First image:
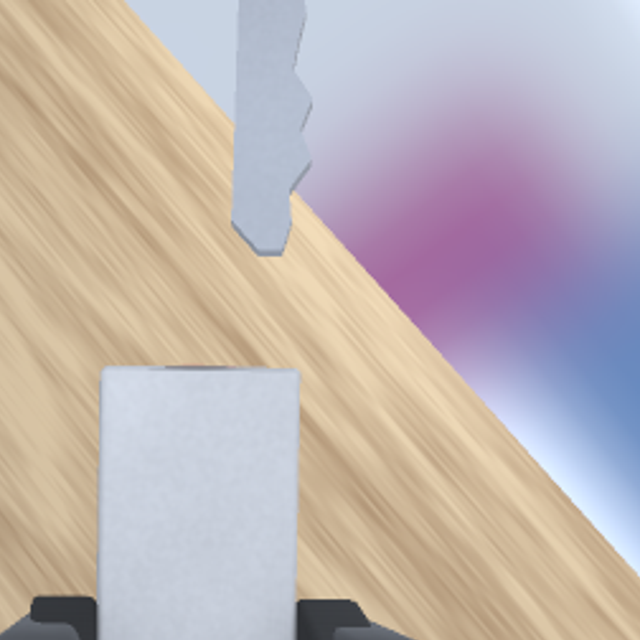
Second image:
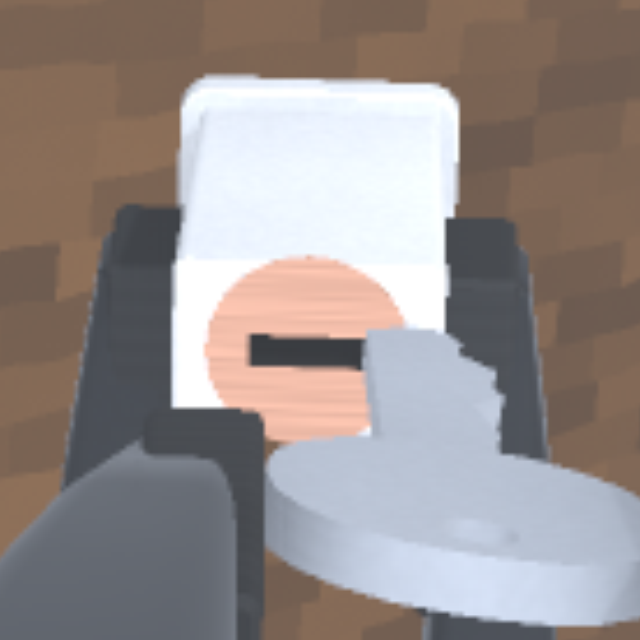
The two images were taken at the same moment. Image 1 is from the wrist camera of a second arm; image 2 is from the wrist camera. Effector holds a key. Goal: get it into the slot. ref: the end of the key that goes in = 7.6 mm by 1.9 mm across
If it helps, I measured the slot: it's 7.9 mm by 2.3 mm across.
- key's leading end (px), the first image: (270, 253)
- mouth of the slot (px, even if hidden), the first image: (196, 373)
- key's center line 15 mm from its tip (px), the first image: (274, 105)
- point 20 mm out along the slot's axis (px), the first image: (200, 156)
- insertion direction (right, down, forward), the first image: [-0.01, 1.00, 0.04]
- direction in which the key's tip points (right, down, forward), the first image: [-0.04, 0.99, -0.14]
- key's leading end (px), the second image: (424, 344)
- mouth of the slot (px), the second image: (307, 352)
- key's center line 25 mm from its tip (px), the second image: (446, 446)
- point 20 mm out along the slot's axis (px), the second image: (299, 481)
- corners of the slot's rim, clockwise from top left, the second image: (247, 333), (367, 338), (366, 370), (247, 365)
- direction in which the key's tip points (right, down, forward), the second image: [0.02, -0.24, 0.97]
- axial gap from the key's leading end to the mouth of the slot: 12.2 mm
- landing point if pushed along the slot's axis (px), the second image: (422, 272)
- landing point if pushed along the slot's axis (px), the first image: (267, 380)
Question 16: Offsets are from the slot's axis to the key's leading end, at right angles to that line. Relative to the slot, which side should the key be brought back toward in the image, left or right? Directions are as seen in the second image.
Left
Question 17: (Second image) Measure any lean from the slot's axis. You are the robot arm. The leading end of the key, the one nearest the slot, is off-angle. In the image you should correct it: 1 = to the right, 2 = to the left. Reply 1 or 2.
1
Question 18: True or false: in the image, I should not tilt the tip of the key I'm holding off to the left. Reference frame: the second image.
True
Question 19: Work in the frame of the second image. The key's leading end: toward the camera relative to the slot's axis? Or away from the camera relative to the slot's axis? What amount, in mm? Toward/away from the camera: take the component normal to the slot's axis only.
5.8 mm toward
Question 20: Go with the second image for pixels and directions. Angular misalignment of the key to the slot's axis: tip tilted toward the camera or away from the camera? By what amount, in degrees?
10 deg away
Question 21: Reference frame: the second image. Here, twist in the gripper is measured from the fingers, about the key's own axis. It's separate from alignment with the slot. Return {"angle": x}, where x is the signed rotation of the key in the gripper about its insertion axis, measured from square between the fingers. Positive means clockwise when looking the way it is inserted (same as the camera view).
{"angle": 7}
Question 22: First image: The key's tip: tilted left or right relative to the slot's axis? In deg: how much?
1 deg left
